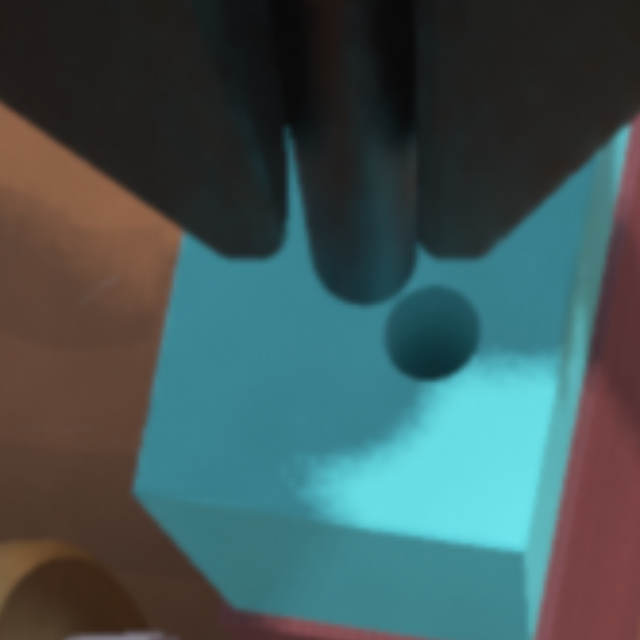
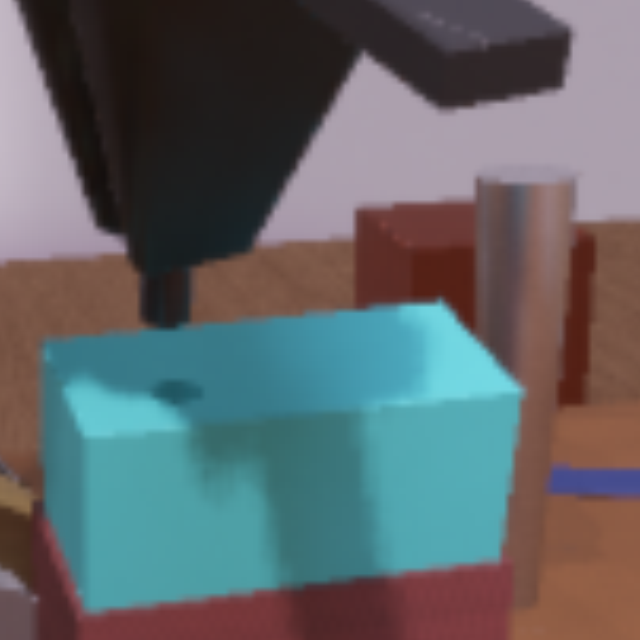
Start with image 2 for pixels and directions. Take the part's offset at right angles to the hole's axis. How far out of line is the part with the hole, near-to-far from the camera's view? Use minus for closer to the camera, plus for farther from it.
+2.7 mm
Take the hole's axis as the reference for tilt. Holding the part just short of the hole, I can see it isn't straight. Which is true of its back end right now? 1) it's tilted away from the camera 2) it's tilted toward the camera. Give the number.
2
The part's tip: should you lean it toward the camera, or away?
toward
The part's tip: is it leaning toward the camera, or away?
away
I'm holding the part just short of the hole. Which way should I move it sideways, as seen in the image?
Right.
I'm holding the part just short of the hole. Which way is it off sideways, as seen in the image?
Left.
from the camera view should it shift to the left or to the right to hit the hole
to the right
